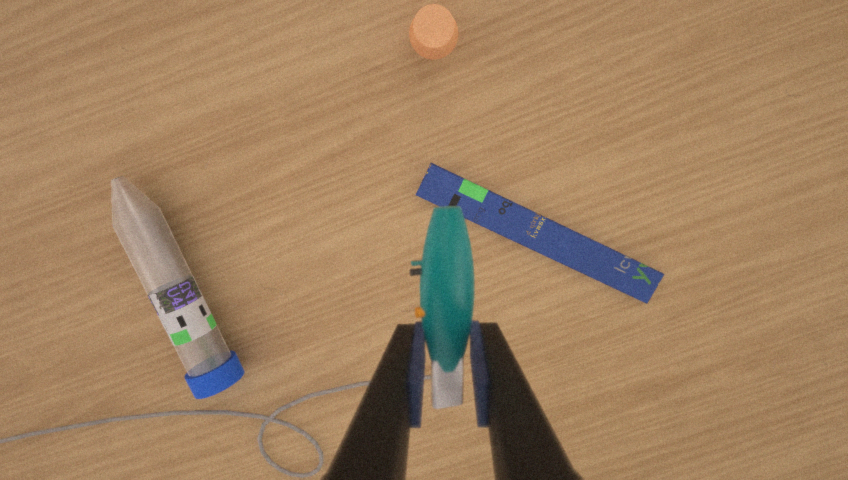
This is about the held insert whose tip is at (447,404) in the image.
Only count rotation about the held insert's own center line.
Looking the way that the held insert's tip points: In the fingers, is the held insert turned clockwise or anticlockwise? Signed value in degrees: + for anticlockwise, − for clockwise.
18
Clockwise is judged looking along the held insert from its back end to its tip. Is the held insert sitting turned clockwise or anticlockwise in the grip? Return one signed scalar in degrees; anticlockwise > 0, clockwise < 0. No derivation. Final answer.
18
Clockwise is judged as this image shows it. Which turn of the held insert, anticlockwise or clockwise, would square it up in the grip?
Clockwise
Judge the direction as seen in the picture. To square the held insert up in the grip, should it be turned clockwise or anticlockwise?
Clockwise
